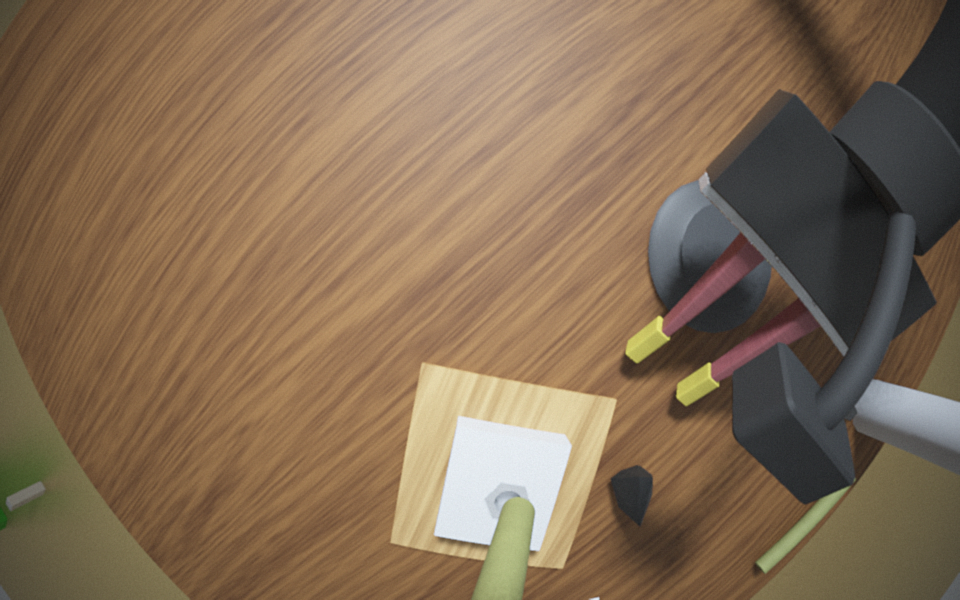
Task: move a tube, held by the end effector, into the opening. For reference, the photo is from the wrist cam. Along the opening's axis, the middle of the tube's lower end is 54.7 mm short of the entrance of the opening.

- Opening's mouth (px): [508, 502]
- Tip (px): [518, 512]
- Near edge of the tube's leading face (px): [516, 497]
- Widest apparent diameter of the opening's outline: 28 px
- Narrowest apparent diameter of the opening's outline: 23 px
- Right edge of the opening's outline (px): [521, 500]
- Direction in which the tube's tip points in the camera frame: [0.18, 0.03, 0.98]
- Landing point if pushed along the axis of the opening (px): [508, 463]
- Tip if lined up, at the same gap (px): [516, 556]
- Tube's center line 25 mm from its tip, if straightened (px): [524, 542]

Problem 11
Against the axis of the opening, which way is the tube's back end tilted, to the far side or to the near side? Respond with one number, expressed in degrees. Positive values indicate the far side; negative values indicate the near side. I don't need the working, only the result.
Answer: -5.7

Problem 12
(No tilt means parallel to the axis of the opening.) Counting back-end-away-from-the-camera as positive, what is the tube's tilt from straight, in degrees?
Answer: -5.7 degrees

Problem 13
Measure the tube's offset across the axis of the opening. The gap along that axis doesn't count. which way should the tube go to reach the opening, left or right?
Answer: left

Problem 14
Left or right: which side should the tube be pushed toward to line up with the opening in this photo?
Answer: left

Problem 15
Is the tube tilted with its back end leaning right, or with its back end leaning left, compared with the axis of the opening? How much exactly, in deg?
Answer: Left, 10.5 degrees

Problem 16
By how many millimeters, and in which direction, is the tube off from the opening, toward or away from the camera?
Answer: 26 mm toward the camera
